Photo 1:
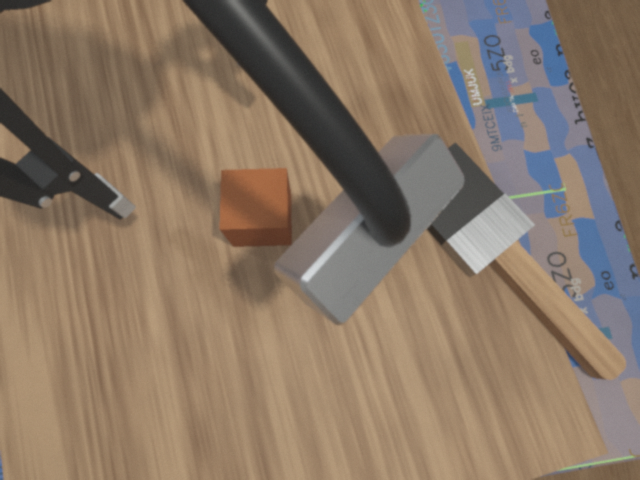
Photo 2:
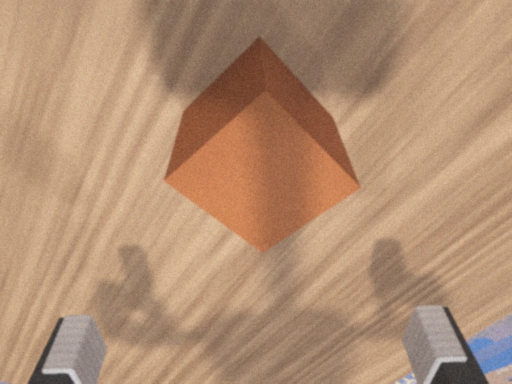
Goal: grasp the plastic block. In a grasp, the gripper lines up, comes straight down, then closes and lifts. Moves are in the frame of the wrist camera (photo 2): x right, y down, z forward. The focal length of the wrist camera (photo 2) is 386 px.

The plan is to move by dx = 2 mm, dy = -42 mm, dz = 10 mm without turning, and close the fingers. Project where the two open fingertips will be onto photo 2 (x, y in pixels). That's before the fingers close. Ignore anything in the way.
[117, 200] and [400, 193]

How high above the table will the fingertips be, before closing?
16 mm

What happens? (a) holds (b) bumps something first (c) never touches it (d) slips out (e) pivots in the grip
d

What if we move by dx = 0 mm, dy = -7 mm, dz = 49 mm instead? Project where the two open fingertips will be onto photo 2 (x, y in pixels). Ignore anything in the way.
[145, 276] and [364, 270]
